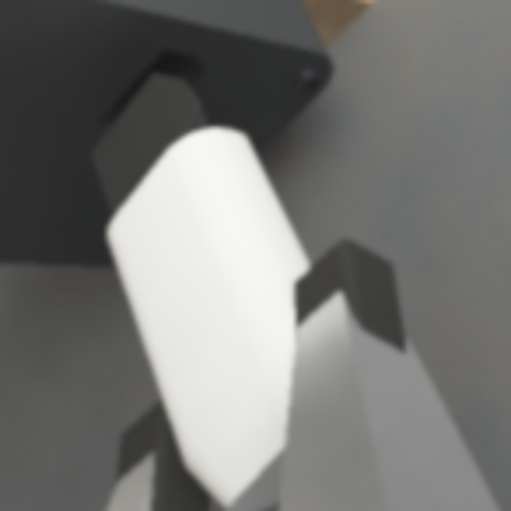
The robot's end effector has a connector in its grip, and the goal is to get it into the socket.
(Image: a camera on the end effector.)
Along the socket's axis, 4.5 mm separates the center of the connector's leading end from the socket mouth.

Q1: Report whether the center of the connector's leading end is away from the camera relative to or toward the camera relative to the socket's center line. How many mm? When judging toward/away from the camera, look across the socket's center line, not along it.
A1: toward, 2.2 mm
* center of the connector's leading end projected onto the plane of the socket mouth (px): (138, 89)
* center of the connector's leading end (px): (147, 116)
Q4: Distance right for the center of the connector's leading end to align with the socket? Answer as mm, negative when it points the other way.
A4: 2.4
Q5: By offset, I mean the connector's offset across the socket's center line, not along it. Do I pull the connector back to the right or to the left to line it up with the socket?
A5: right
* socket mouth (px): (157, 91)
